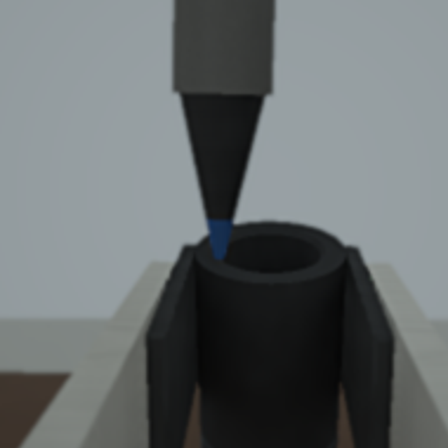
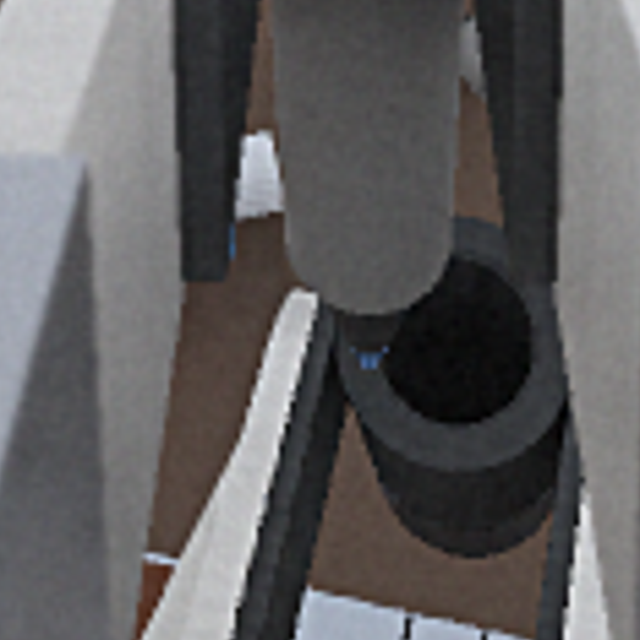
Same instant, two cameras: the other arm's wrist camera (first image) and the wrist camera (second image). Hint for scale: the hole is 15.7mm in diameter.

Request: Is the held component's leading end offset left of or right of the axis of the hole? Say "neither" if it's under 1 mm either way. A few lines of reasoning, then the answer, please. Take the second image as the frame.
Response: Leading end at (368, 361), hole at (454, 336)
Gap along the axis ≈ 0.3 mm
Pushed straight in, it lands at (369, 362)
Its miss has a component of 86.4 px left
Scale that way ≈ 10.05 px/mm
Offset = 86.4 / 10.05 = 8.6 mm
Answer: left
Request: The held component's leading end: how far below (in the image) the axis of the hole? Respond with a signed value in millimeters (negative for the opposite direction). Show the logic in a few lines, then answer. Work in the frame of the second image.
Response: Leading end at (368, 361), hole at (454, 336)
Gap along the axis ≈ 0.3 mm
Pushed straight in, it lands at (369, 362)
Its miss has a component of 23.4 px down in the image
Scale that way ≈ 10.78 px/mm
Offset = 23.4 / 10.78 = 2.2 mm
Answer: 2.2
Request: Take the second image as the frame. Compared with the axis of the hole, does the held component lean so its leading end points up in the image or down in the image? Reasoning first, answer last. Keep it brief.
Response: Leading end at (368, 361)
50 mm back along its center line: (367, 70)
If it were straight, that would be at (320, 196)
The difference has a component of 129.8 px up in the image
At about 12.65 px/mm, that's 129.8 / 12.65 = 10.3 mm
Its rear end leans asin(10.3 / 50) = 12° that way, so its leading end points down in the image
Answer: down
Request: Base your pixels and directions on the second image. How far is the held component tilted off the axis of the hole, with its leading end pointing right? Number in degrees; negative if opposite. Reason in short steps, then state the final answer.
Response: Leading end at (368, 361)
50 mm back along its center line: (367, 70)
If it were straight, that would be at (320, 196)
The difference has a component of 48.0 px right
At about 12.76 px/mm, that's 48.0 / 12.76 = 3.8 mm
Its rear end leans asin(3.8 / 50) = 4° that way, so its leading end points left
Answer: -4
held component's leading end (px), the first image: (219, 258)
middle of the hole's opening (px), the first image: (270, 249)
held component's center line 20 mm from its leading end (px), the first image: (221, 125)
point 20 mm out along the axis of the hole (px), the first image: (271, 125)
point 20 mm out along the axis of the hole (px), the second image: (446, 278)
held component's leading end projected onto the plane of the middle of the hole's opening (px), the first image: (219, 260)
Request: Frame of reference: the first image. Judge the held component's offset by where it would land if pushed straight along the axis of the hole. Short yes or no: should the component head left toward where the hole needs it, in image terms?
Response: No
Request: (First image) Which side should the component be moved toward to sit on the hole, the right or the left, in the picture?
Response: right
